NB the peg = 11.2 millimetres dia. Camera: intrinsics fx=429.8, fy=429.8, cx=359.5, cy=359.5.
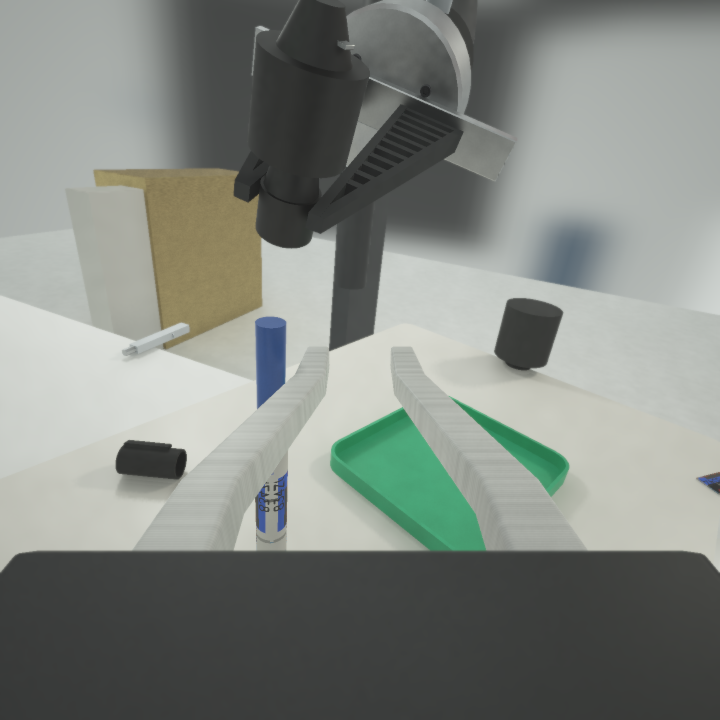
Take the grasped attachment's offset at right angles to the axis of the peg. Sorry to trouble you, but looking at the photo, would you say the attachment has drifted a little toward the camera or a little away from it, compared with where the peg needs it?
toward

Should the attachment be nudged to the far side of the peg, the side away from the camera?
Yes

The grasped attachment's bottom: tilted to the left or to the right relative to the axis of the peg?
Left

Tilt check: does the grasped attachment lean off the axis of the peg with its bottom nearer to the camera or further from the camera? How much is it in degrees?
Further, 23°

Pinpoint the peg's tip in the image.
(270, 322)

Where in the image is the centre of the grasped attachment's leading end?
(284, 231)

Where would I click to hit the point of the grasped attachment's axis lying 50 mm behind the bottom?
(315, 48)

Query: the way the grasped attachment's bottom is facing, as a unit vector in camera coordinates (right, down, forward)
[-0.28, 0.63, 0.72]

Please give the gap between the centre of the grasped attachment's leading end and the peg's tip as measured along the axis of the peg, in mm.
33.3 mm

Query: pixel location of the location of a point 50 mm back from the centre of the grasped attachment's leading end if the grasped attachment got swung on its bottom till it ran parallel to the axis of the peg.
(286, 38)
